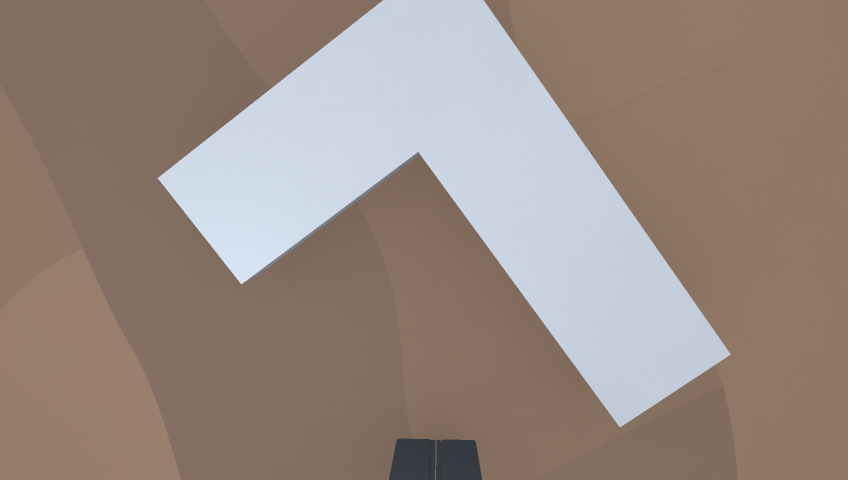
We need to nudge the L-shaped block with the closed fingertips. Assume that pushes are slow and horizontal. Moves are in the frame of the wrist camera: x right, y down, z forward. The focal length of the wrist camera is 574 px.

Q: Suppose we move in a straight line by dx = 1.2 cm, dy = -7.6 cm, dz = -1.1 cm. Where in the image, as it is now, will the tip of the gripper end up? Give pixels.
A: (496, 93)

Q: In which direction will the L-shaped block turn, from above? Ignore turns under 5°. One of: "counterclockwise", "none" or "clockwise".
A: counterclockwise

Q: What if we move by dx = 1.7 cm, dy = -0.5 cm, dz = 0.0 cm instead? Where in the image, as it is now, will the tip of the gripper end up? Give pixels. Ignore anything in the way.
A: (517, 439)
